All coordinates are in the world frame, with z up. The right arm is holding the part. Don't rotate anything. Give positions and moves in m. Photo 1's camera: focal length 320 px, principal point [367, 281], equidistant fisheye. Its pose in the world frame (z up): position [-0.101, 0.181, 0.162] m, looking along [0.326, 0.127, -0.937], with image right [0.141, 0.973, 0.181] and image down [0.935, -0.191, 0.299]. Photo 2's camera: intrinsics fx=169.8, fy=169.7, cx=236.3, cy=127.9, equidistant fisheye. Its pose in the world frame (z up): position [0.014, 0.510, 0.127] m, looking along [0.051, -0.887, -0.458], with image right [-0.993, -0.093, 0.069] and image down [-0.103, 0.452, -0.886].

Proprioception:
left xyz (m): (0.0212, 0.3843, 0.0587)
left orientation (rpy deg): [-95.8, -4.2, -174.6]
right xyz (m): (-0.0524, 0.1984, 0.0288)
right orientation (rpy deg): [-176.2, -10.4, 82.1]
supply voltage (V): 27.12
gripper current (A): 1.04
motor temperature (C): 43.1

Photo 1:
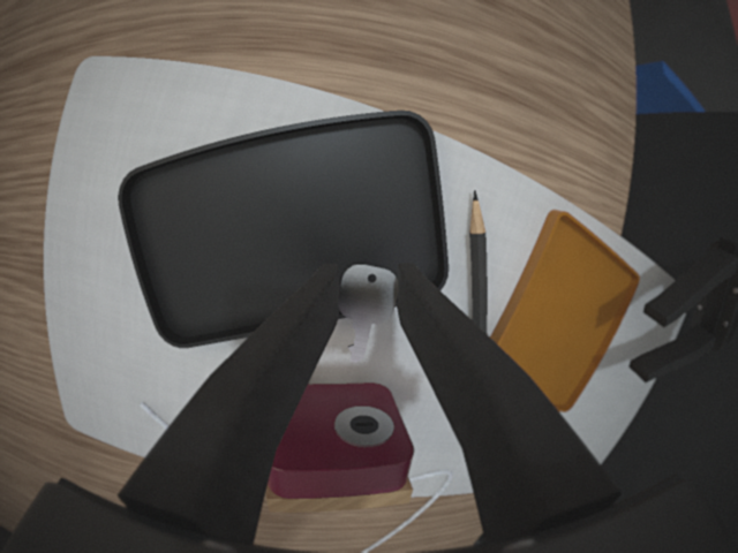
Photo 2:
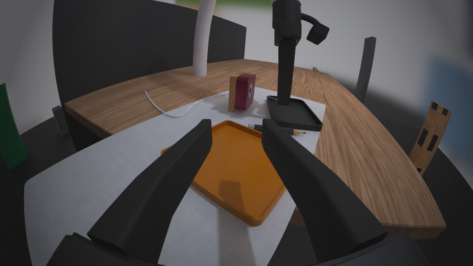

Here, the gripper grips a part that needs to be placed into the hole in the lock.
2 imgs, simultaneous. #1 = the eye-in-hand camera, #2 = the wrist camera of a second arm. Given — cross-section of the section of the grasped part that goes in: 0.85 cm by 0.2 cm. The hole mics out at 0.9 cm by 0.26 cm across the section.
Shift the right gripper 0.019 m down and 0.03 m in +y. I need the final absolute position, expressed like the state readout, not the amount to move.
(-0.0524, 0.2284, 0.0098)
